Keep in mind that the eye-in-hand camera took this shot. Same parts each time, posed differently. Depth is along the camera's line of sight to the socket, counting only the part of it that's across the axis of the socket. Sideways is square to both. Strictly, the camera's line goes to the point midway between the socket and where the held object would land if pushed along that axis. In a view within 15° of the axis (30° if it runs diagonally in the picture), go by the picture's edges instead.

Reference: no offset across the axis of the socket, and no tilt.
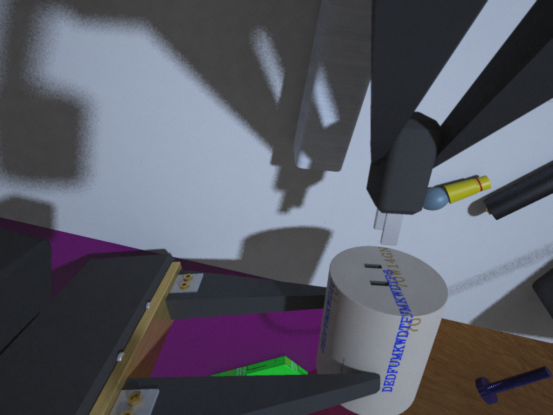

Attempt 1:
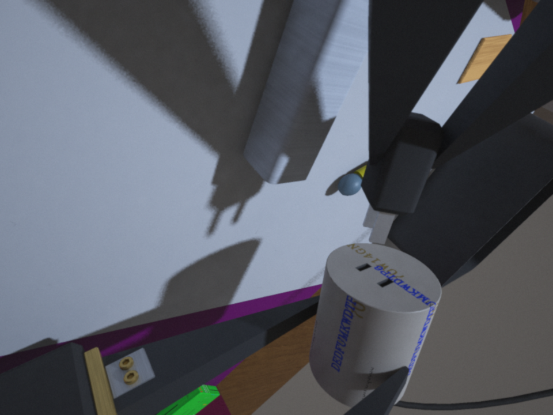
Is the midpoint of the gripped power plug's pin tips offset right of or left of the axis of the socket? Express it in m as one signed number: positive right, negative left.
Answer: -0.0046

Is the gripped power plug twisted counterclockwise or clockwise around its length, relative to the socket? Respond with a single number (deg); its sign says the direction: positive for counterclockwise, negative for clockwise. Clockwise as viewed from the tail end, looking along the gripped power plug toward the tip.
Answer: -37

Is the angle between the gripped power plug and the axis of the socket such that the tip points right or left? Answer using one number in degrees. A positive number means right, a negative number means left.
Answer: -5

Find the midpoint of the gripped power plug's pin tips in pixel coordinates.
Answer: [372, 234]

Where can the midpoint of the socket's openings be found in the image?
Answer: [374, 274]

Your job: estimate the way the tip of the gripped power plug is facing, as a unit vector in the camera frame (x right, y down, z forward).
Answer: [-0.17, 0.88, 0.44]

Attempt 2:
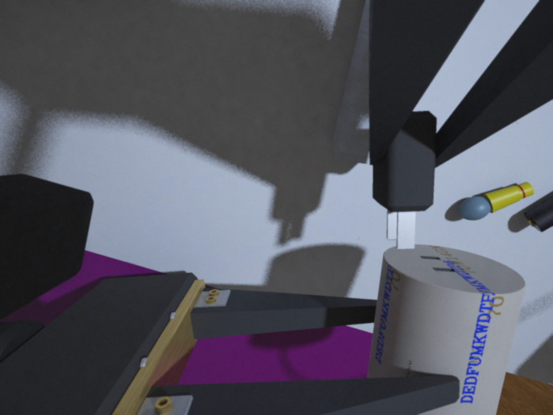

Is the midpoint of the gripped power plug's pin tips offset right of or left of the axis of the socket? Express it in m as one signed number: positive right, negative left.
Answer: -0.0146

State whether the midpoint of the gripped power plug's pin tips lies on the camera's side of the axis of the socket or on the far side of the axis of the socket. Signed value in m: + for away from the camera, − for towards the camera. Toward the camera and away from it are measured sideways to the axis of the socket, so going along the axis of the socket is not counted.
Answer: -0.0068

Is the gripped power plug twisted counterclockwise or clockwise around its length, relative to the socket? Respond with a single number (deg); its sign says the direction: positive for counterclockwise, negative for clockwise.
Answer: 0

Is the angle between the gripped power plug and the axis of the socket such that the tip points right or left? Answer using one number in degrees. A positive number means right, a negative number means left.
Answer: 6

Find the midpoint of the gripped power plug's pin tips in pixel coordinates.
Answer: [399, 244]

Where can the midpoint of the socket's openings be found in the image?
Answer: [436, 263]

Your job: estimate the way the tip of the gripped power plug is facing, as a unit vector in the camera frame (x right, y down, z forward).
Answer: [0.05, 0.98, 0.19]

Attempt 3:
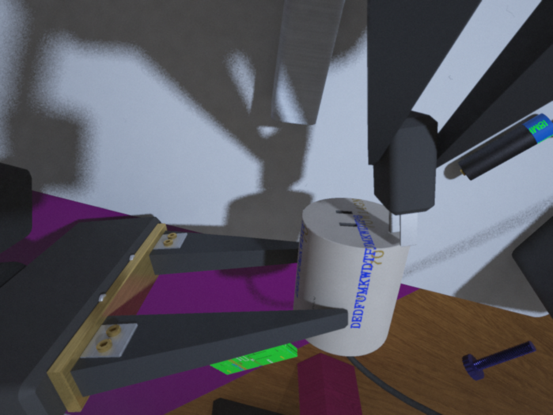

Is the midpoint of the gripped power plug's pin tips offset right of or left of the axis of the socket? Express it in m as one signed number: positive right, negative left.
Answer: 0.0249

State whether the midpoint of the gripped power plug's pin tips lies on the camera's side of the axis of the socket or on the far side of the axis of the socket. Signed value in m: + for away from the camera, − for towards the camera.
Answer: -0.0116

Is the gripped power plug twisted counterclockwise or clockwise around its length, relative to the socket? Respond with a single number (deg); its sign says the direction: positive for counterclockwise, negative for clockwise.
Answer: 4

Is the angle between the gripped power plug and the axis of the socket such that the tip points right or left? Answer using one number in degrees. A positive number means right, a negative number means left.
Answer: 11

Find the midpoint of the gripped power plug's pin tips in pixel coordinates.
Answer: [402, 238]

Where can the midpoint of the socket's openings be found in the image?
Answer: [346, 218]

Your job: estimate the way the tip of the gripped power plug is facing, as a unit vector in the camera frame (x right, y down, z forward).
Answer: [0.13, 0.92, 0.37]

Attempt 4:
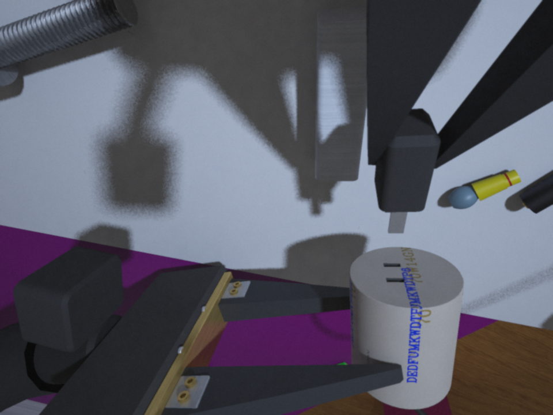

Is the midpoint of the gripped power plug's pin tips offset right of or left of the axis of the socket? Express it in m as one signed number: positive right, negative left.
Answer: -0.0007

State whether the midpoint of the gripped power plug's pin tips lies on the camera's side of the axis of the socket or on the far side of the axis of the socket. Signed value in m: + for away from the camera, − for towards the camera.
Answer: -0.0015

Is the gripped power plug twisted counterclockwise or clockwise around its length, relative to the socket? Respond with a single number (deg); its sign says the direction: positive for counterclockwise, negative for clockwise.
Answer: 2

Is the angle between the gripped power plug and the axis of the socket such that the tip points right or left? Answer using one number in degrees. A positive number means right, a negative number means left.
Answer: -5

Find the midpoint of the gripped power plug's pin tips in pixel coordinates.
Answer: [393, 222]

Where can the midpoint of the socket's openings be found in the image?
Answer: [393, 272]

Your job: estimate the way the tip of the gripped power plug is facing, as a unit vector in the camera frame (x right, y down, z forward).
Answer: [0.12, 0.72, 0.68]

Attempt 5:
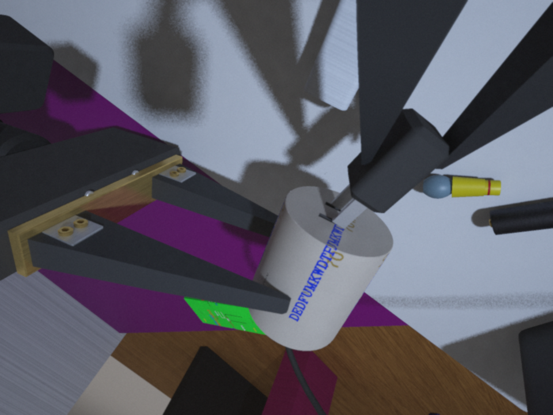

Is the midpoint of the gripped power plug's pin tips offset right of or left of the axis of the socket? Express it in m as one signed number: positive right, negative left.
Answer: 0.0030

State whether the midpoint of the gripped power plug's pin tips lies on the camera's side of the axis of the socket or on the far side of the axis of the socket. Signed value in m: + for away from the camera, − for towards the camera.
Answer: -0.0031

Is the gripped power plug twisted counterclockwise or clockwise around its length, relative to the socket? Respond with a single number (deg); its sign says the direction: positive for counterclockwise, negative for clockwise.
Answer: 17

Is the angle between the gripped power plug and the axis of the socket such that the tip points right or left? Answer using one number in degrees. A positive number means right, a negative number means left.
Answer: -17

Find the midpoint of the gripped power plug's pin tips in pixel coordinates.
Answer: [336, 215]

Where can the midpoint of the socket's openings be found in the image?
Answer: [330, 212]

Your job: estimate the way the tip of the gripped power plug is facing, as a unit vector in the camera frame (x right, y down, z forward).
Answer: [-0.56, 0.64, 0.53]

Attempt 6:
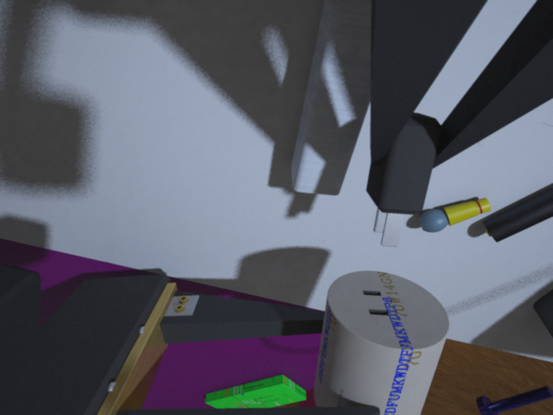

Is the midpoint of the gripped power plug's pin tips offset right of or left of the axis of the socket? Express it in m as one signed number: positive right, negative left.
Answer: -0.0016

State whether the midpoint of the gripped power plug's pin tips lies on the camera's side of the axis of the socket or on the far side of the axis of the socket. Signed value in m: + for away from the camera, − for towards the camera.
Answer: 0.0050

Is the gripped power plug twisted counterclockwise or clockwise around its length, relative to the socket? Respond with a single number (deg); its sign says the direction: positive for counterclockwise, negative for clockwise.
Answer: 0

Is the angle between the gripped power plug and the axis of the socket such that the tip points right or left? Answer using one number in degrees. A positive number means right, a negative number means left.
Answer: 0

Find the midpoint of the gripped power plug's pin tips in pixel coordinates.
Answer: [384, 238]

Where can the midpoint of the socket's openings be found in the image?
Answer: [375, 302]

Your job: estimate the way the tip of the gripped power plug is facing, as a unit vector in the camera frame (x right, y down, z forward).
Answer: [-0.06, 0.93, 0.37]

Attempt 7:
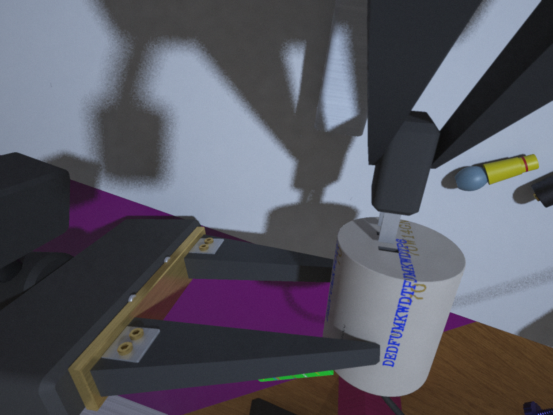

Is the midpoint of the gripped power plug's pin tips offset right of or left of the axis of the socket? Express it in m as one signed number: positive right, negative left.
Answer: -0.0014

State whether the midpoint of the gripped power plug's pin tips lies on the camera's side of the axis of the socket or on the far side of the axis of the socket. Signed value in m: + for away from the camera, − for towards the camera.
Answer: 0.0033

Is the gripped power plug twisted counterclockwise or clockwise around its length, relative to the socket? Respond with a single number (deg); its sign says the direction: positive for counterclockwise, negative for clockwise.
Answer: -1

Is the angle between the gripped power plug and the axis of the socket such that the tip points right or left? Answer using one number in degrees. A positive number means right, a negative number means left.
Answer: -1

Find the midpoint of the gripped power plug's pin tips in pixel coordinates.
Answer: [385, 234]

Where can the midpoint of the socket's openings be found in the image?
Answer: [387, 241]

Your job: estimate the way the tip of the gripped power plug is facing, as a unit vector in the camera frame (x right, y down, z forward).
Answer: [-0.03, 0.87, 0.49]
